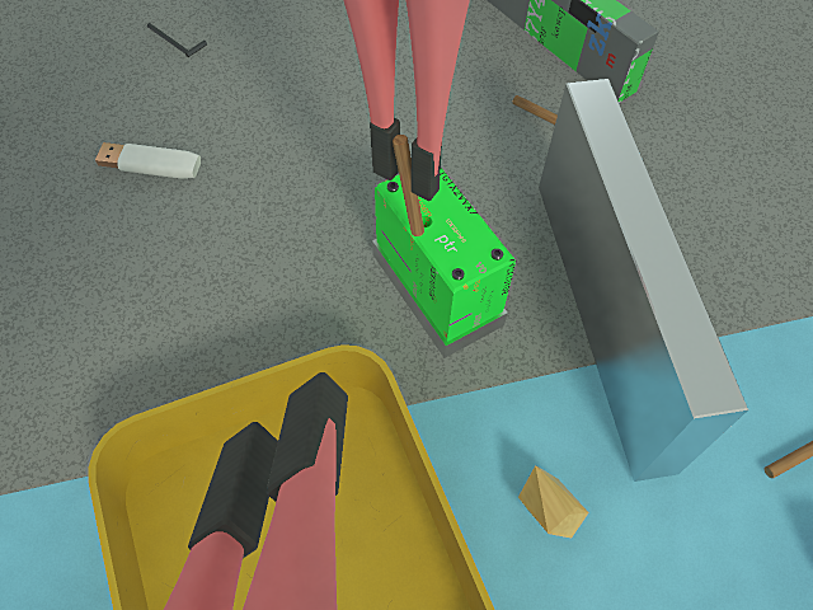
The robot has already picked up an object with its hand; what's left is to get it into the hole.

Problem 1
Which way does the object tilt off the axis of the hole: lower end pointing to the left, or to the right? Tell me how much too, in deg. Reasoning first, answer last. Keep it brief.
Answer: Lower end at (417, 231)
30 mm back along its center line: (406, 175)
If it were straight, that would be at (420, 181)
The difference has a component of 13.6 px to the left
At about 2.88 px/mm, that's 13.6 / 2.88 = 4.7 mm
Its back end leans asin(4.7 / 30) = 9° that way, so its lower end points to the right
=> Right, 9 degrees

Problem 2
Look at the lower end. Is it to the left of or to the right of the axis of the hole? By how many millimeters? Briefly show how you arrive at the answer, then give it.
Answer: Lower end at (417, 231), hole at (425, 221)
Gap along the axis ≈ 9.0 mm
Pushed straight in, it lands at (417, 245)
Its miss has a component of 6.8 px to the left
Scale that way ≈ 2.53 px/mm
Offset = 6.8 / 2.53 = 2.7 mm
=> Left, 2.7 mm

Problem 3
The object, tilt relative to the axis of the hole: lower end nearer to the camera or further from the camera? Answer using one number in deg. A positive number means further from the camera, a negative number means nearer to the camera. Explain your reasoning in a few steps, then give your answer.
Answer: Lower end at (417, 231)
30 mm back along its center line: (406, 175)
If it were straight, that would be at (420, 181)
The difference has a component of 5.9 px further from the camera
At about 2.25 px/mm, that's 5.9 / 2.25 = 2.6 mm
Its back end leans asin(2.6 / 30) = 5° that way, so its lower end points nearer to the camera
=> -5

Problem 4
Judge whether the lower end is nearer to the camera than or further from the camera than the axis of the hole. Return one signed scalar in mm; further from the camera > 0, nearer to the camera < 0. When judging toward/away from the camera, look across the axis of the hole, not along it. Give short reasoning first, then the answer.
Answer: Lower end at (417, 231), hole at (425, 221)
Gap along the axis ≈ 9.0 mm
Pushed straight in, it lands at (417, 245)
Its miss has a component of 24.2 px nearer to the camera
Scale that way ≈ 2.07 px/mm
Offset = 24.2 / 2.07 = 11.7 mm
=> -11.7
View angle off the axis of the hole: 37 degrees
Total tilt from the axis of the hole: 10 degrees
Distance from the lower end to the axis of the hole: 12.0 mm
